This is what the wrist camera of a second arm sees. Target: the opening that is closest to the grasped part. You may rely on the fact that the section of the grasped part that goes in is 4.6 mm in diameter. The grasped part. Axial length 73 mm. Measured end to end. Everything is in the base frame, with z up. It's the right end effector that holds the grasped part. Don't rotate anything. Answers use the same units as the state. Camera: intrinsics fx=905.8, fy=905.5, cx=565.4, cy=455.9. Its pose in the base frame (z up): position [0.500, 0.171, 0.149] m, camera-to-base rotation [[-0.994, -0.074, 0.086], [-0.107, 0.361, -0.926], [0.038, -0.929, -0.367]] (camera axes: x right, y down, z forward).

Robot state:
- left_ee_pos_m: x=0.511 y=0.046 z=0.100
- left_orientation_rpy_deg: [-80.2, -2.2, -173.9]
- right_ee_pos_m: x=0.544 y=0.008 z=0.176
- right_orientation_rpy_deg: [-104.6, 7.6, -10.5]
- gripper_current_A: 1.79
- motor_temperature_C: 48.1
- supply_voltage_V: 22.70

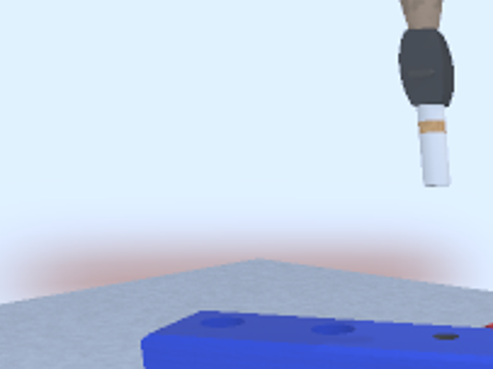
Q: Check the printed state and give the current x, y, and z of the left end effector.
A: x=0.511 y=0.046 z=0.100
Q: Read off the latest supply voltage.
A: 22.70 V
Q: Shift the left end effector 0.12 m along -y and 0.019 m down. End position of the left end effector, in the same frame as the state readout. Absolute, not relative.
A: x=0.511 y=-0.074 z=0.081
